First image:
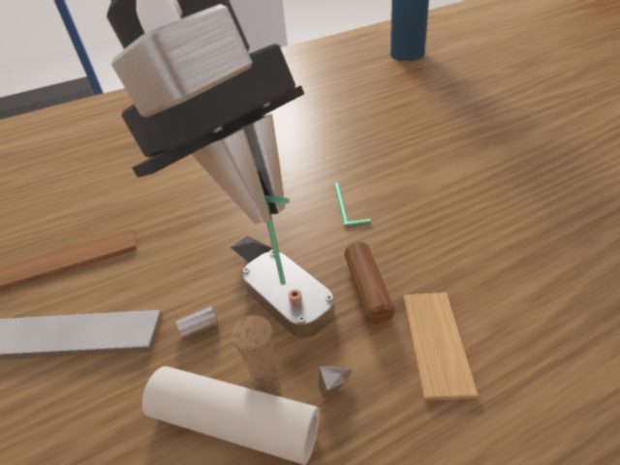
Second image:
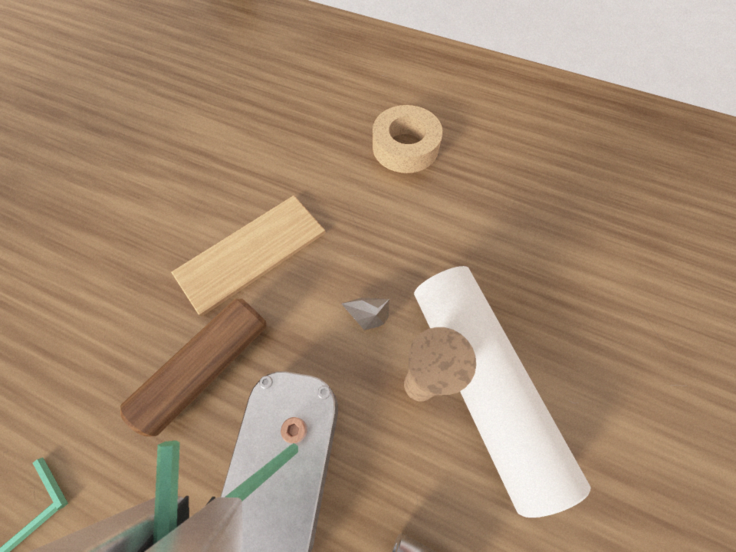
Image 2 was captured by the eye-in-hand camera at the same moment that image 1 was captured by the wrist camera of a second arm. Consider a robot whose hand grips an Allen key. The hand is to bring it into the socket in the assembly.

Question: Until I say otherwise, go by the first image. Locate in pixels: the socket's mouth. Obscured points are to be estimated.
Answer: (294, 294)
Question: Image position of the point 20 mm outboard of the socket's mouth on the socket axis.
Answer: (291, 272)
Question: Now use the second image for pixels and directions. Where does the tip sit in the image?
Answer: (294, 448)
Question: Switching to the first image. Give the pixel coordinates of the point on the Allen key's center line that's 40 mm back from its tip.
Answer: (270, 225)
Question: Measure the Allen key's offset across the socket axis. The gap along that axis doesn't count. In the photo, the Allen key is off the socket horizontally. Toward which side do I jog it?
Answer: The right side
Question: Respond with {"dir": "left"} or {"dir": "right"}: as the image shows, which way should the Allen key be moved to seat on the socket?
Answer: {"dir": "right"}
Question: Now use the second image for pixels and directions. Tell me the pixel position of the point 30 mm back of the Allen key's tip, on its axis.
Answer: (245, 489)
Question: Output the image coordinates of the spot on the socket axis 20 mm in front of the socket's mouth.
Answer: (279, 428)
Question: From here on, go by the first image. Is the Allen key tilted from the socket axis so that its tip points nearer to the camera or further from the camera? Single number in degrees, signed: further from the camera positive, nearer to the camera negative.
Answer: -21
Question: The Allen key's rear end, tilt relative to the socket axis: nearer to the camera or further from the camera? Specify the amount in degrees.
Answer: Further, 21°
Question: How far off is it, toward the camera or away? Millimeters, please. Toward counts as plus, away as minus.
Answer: -3 mm
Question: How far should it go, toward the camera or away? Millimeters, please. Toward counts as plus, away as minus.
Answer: +3 mm
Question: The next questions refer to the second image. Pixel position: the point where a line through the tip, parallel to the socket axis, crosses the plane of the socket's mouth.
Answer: (298, 448)
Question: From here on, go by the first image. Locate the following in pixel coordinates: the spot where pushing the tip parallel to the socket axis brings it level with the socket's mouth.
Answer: (285, 292)
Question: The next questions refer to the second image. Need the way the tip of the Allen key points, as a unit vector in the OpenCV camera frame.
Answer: [0.22, 0.11, 0.97]
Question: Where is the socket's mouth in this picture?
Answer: (292, 429)
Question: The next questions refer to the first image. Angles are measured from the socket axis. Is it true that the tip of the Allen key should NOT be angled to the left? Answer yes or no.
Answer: no
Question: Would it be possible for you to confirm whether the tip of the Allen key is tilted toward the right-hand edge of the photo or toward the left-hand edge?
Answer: It is tilted toward the right-hand edge.
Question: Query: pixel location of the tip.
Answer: (283, 284)
